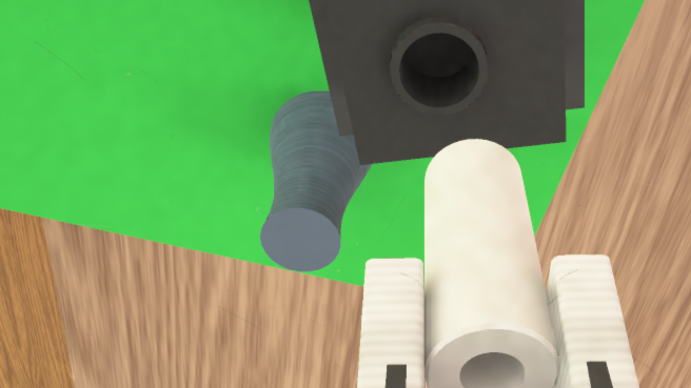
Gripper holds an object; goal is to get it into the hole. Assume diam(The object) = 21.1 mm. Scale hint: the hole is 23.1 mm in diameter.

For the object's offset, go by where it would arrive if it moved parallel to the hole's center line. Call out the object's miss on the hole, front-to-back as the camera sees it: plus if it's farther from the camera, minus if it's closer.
-1.1 mm
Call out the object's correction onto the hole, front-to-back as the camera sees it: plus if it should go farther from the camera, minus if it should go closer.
+1.1 mm
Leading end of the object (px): (473, 181)
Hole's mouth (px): (439, 71)
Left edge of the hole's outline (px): (399, 74)
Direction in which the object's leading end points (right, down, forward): [0.00, -0.59, 0.81]
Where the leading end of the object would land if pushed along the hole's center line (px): (461, 66)
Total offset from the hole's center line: 6.6 mm
